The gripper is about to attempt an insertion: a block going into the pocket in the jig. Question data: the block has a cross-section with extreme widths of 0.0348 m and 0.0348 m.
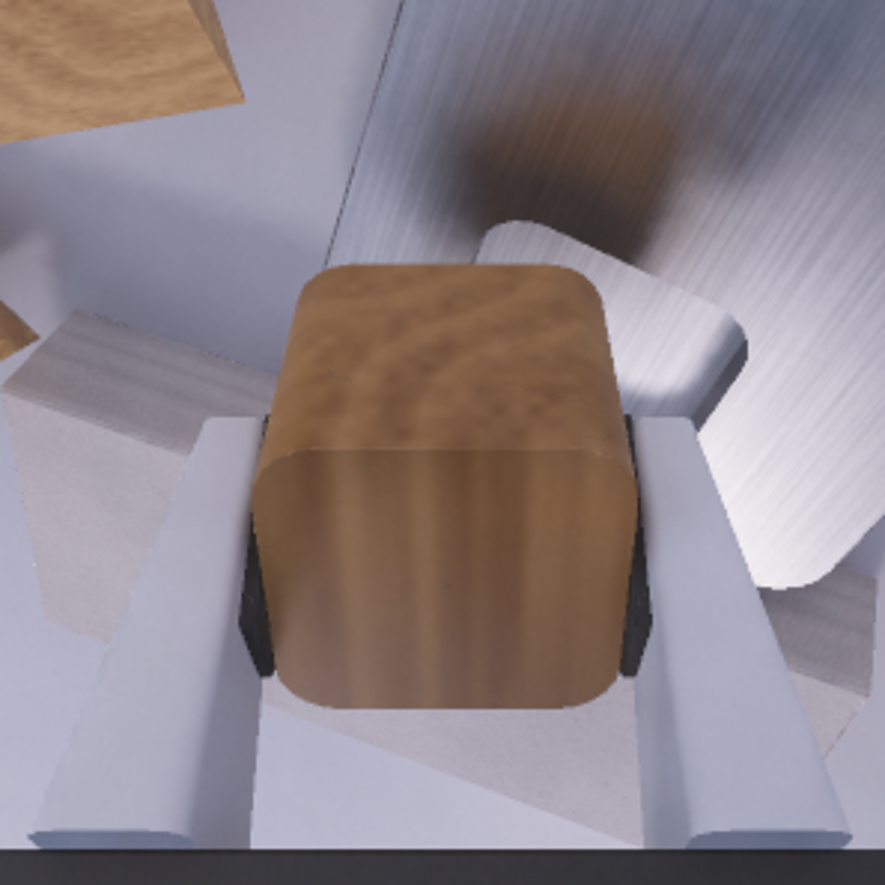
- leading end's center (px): (450, 391)
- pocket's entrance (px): (577, 366)
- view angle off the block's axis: 36 degrees
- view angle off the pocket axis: 42 degrees

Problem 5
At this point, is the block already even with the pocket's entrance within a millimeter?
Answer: no
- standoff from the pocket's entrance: 15.3 mm
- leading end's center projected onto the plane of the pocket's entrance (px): (489, 315)

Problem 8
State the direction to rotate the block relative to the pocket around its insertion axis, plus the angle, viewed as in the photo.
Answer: clockwise, 19°

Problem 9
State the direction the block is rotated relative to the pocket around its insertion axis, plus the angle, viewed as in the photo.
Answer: counterclockwise, 19°

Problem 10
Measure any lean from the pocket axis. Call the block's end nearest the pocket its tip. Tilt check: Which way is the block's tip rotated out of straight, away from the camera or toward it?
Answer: The tip is rotated 11° away from the camera.

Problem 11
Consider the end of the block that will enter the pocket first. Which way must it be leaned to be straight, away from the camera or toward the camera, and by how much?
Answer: Toward the camera, 11°

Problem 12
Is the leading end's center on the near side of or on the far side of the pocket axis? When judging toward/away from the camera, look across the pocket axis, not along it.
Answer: near side

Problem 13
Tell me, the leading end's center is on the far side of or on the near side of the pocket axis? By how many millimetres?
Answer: 1.9 mm to the near side

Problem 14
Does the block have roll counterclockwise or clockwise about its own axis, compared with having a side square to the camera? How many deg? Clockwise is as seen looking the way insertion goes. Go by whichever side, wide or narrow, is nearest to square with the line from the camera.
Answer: 2 degrees counterclockwise

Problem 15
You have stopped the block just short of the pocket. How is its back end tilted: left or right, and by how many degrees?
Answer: Right, 15°

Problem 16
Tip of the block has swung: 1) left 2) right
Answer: 1
